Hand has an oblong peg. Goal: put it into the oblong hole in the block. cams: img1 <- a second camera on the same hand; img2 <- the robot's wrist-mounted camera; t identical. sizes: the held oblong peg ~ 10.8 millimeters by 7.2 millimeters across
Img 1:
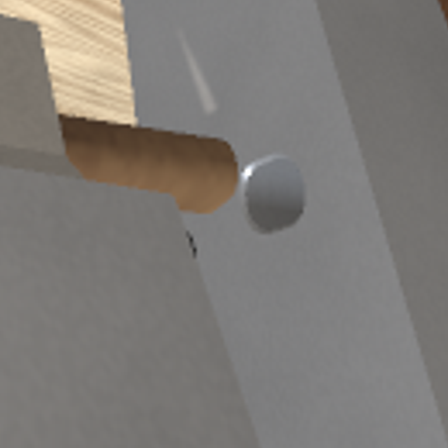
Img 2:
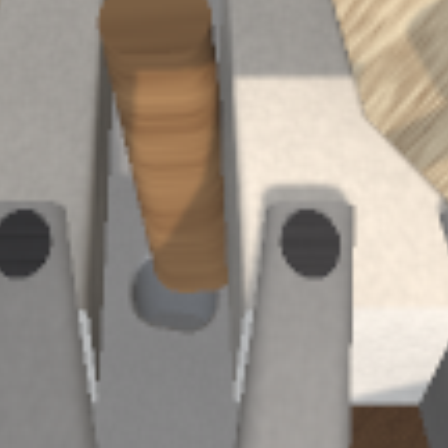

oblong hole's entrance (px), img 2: (174, 290)
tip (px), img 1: (212, 176)
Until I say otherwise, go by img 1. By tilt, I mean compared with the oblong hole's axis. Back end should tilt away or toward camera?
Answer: toward
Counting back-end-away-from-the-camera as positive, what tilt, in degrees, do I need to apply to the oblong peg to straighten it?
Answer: -3 degrees
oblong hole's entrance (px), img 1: (270, 193)
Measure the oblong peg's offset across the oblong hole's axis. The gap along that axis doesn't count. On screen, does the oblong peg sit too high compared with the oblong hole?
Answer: Yes
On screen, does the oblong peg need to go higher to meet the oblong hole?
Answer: No
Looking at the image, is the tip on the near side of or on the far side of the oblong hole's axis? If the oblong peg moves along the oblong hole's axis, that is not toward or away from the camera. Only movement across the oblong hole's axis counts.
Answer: near side
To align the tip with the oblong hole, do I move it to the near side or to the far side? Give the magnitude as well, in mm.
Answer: far side, 2.8 mm
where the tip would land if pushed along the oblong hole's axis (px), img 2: (196, 294)
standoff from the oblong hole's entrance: 11.6 mm
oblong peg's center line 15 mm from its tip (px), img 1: (105, 161)
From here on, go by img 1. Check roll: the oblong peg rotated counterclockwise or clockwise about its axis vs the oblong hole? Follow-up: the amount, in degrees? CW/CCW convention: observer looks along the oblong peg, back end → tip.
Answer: counterclockwise, 8 deg
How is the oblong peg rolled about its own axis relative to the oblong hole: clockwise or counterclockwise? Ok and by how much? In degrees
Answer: counterclockwise, 8 deg
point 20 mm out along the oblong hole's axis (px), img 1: (142, 172)
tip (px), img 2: (195, 258)
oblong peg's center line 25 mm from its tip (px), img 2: (179, 163)
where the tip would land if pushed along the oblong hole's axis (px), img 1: (286, 188)
